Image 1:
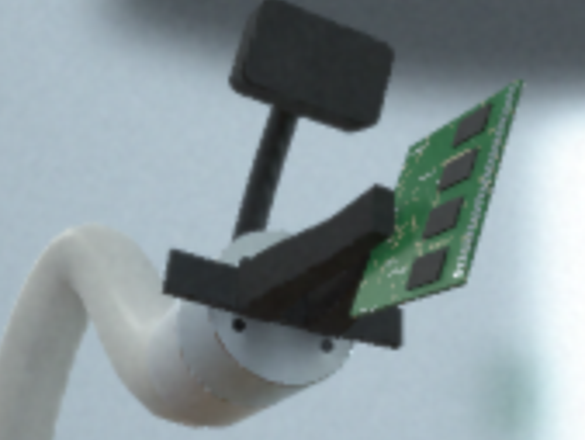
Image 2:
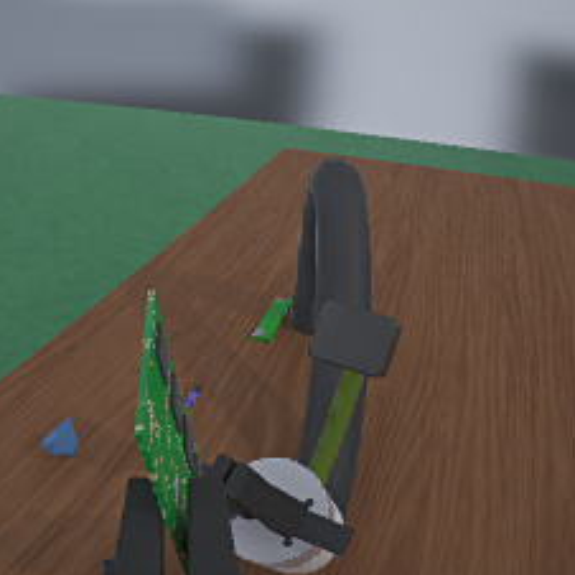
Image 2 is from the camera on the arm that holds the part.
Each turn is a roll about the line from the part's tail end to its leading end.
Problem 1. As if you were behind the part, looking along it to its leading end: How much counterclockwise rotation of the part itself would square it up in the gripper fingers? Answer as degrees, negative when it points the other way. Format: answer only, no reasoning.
-12.5
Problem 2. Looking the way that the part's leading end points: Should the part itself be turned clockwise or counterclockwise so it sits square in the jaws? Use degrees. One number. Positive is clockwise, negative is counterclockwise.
12.5
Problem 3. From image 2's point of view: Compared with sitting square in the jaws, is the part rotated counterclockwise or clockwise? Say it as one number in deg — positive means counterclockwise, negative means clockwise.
12.5
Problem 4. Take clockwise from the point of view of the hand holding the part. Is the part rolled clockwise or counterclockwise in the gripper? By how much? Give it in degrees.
12.5 deg counterclockwise
